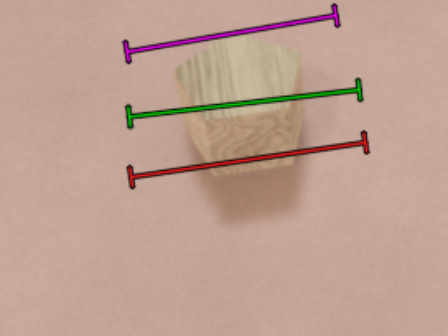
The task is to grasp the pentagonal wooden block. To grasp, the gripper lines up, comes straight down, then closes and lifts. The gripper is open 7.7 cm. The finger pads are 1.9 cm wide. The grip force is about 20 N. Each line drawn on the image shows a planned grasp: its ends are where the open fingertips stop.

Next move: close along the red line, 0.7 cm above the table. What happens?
It's held firmly, and lifts cleanly.
